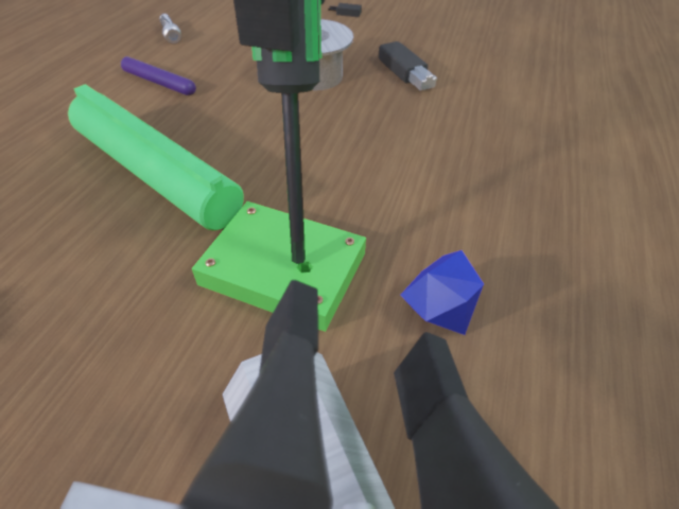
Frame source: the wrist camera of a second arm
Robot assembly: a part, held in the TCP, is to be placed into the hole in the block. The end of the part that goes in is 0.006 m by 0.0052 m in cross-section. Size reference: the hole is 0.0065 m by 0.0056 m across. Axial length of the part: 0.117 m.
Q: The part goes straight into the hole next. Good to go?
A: No. Swing the part's rear end 22° nearer to the camera, pivoting on its leading end. Twist it 10° clockwise, as seen from its rear end. Move the part 0.24 cm to the right and 0.17 cm nearer to the camera. Then slide it straight in.
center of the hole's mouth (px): [305, 266]
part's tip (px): [298, 261]
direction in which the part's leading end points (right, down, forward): [0.00, 0.89, 0.45]
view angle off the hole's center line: 40°
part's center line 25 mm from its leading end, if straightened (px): [294, 217]
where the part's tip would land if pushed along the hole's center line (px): [298, 264]
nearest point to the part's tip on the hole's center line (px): [304, 263]
